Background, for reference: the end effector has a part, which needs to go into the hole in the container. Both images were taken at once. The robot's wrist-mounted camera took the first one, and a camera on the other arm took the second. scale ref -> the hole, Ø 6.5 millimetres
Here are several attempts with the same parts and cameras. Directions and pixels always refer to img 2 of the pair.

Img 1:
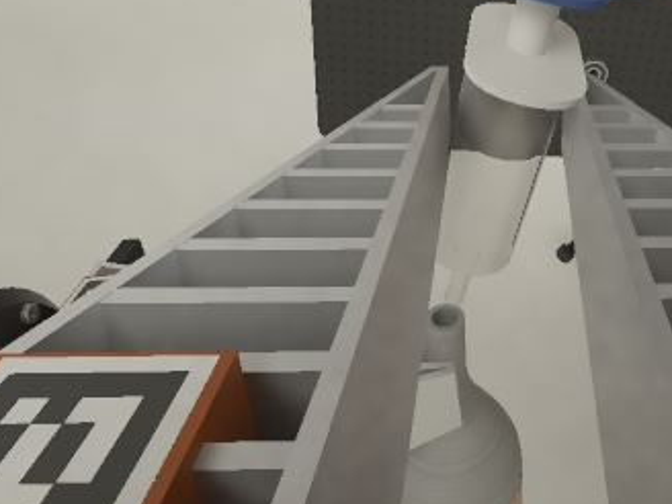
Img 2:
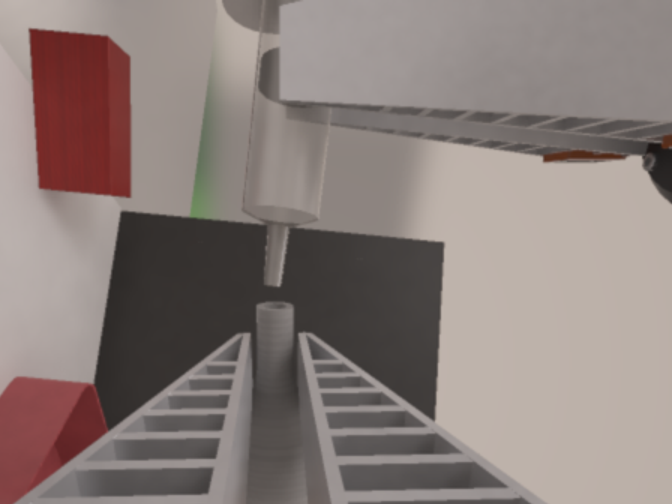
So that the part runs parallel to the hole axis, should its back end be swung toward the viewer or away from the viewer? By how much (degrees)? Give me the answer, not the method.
Toward, 13°

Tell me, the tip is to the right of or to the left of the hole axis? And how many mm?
Left, 1 mm
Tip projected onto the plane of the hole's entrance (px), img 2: (272, 304)
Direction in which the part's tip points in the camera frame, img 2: [-0.12, 0.99, 0.11]

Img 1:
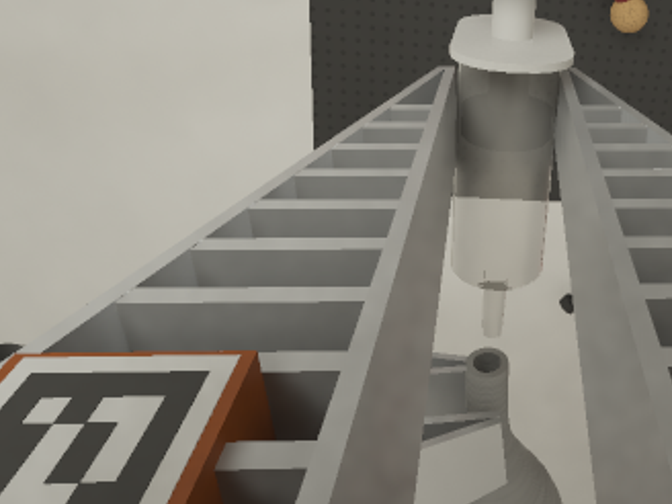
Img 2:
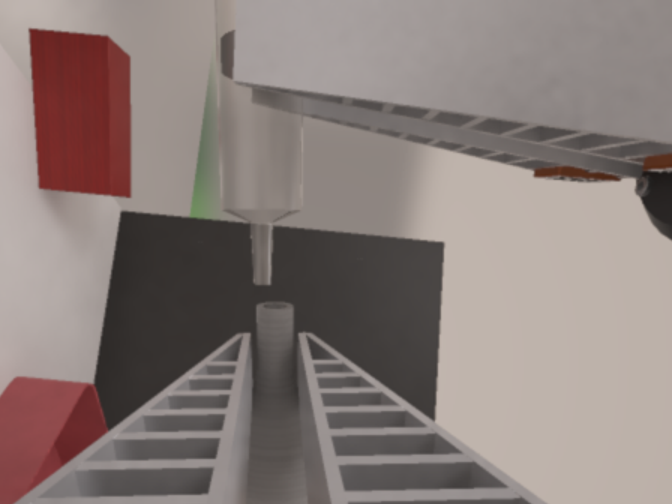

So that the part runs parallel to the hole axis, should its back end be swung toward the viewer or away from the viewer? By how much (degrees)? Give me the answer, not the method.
Toward, 3°

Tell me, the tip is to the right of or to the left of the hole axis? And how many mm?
Left, 3 mm
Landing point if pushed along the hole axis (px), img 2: (262, 304)
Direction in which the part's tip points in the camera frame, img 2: [-0.01, 0.96, 0.28]

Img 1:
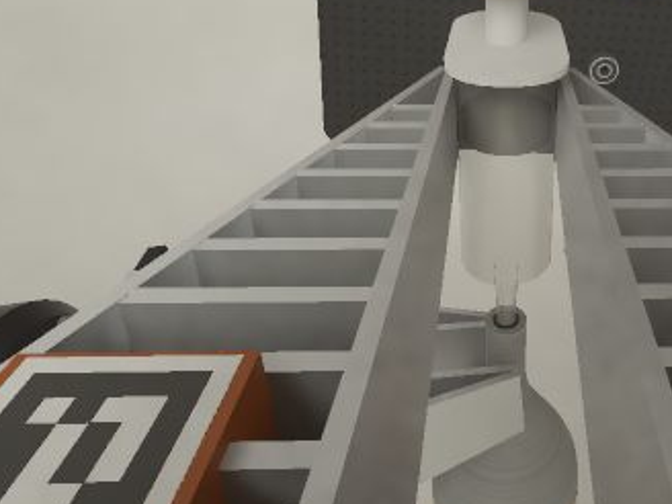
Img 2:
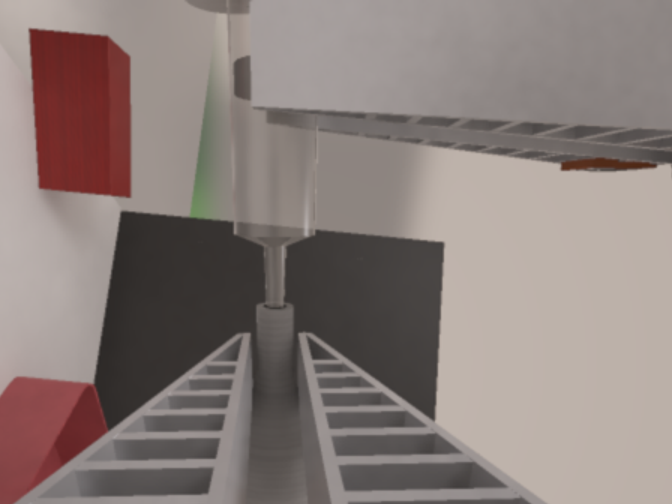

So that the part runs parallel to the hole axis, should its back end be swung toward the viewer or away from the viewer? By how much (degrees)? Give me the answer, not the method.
0°

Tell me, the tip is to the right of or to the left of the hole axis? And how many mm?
0 mm
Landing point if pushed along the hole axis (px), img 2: (275, 306)
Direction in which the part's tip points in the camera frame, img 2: [-0.01, 0.94, 0.34]
